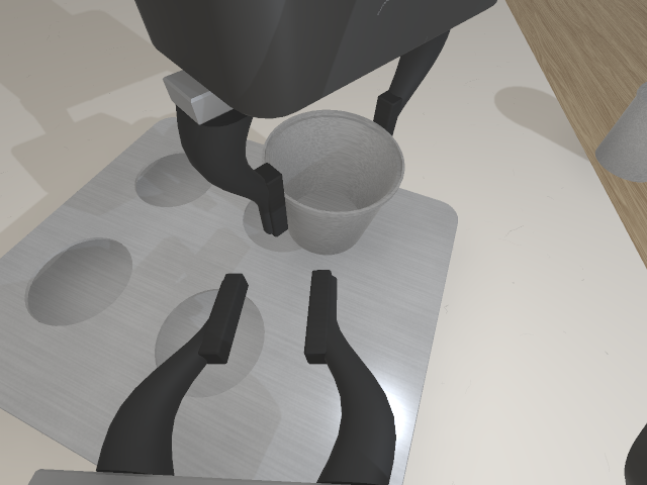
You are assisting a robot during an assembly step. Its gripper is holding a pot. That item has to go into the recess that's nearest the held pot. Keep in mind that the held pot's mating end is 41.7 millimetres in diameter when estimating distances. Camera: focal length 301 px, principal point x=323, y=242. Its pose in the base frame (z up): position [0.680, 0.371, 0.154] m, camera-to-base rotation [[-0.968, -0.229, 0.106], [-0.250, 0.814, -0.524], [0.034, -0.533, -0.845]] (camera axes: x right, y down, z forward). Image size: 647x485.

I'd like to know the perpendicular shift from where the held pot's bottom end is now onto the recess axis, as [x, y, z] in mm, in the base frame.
[22.3, 2.0, 0.0]
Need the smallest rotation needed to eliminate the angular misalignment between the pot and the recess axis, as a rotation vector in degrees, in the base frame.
[2, 3, 0]
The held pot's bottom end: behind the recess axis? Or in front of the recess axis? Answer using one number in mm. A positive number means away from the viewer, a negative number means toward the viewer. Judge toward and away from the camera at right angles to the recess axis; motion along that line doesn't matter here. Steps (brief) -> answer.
Lower end at x=325, y=221, recess at x=285, y=216
Gap along the axis ≈ 1.3 mm
Pushed straight in, it lands at x=325, y=222
Its miss has a component of 7.1 px toward the viewer
Scale that way ≈ 1.47 px/mm
Offset = 7.1 / 1.47 = 4.8 mm
=> -4.8
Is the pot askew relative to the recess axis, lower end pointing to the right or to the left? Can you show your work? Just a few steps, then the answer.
Lower end at x=325, y=221
30 mm back along its center line: x=330, y=184
If it were straight, that would be at x=327, y=182
The difference has a component of 2.3 px to the right
At about 2.18 px/mm, that's 2.3 / 2.18 = 1.1 mm
Its top leans asin(1.1 / 30) = 2° that way, so its lower end points to the left
=> Left
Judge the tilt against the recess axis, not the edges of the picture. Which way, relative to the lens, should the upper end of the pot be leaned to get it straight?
Away from the lens
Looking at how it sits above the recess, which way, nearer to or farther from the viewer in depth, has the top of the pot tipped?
Toward the viewer
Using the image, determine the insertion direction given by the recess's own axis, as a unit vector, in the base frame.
[0.00, 0.00, -1.00]
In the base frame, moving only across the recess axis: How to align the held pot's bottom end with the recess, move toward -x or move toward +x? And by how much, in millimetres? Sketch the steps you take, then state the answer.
Move to the right ≈ -21.8 mm, along [-0.95, -0.30, 0.00]
Move away from the viewer ≈ 4.9 mm, along [0.30, -0.95, 0.00]
x: -21.8 × -0.95 + 4.9 × 0.3 = 22.2 mm
=> +x, 22.2 mm
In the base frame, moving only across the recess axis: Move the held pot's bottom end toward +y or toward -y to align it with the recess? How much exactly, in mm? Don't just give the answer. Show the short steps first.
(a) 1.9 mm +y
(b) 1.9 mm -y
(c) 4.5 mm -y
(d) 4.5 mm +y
Move to the right ≈ -21.8 mm, along [-0.95, -0.30, 0.00]
Move away from the viewer ≈ 4.9 mm, along [0.30, -0.95, 0.00]
y: -21.8 × -0.3 + 4.9 × -0.95 = 1.9 mm
=> a
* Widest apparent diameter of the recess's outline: 84 px
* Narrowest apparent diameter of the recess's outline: 66 px
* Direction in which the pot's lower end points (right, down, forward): [-0.07, 0.50, 0.86]
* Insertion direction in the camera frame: [-0.03, 0.53, 0.85]
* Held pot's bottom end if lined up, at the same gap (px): x=284, y=214
